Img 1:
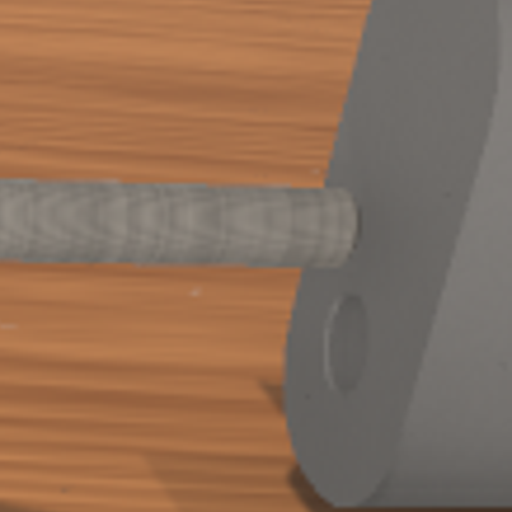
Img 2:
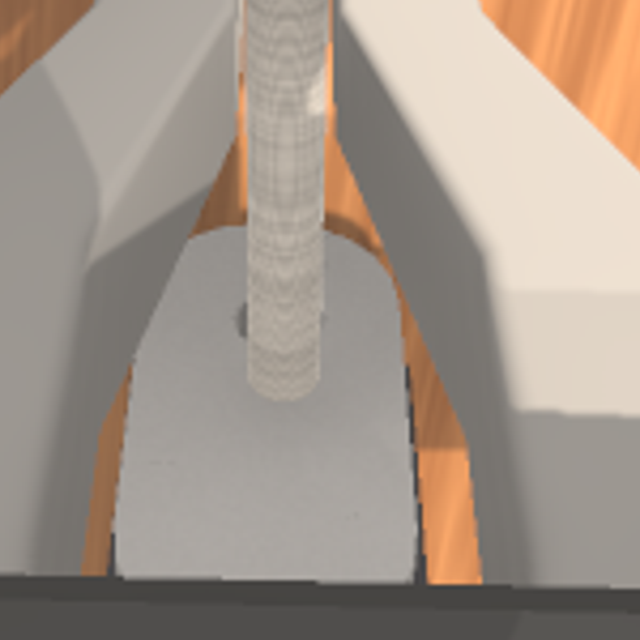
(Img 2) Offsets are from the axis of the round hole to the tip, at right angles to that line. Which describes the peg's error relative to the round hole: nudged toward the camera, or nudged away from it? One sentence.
It's nudged toward the camera.
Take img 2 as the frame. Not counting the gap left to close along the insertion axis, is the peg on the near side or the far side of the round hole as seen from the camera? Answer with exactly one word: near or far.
near
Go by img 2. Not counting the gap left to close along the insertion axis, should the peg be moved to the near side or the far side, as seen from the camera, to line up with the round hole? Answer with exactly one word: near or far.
far
